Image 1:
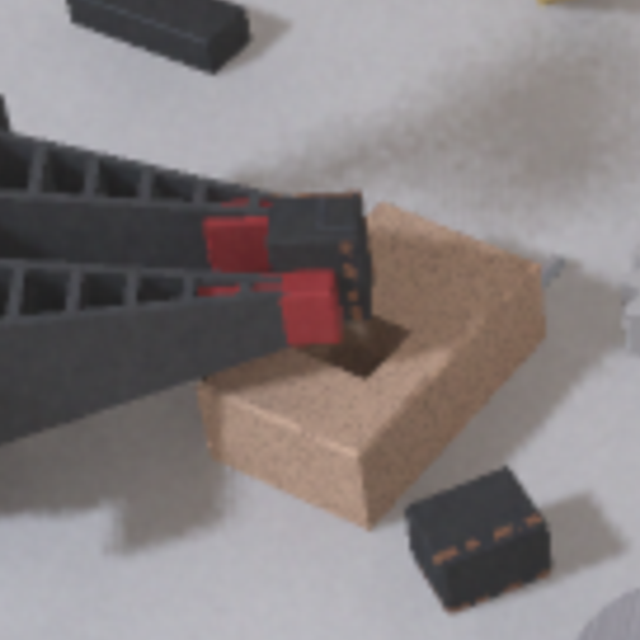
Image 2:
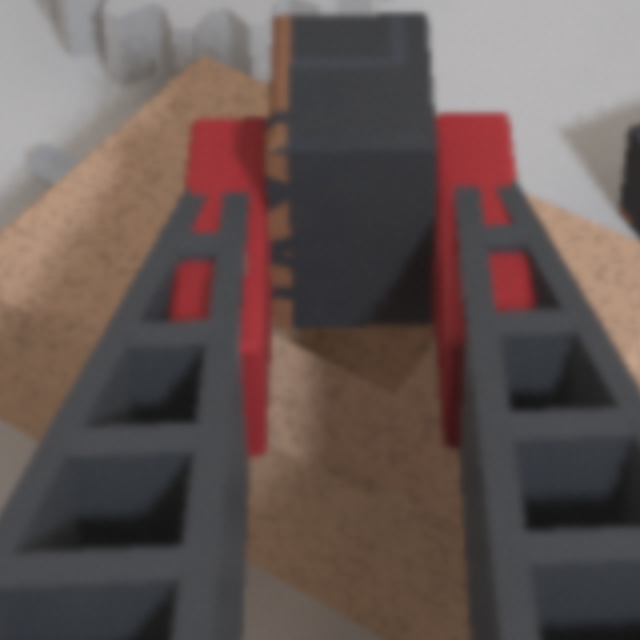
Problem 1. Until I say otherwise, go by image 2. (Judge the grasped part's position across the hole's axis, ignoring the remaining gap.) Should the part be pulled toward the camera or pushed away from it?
pushed

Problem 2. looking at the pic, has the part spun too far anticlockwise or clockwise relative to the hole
anticlockwise

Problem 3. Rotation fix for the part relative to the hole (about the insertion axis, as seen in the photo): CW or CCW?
CW

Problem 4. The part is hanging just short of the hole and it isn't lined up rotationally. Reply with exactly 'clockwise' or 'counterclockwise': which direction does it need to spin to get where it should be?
clockwise

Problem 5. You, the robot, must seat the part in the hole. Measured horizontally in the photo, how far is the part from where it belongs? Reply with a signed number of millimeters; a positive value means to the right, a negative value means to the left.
-2.5 mm

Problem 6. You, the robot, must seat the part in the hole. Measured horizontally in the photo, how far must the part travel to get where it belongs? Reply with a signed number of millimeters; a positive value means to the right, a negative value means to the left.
+2.5 mm

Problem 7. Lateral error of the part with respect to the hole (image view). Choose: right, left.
Left
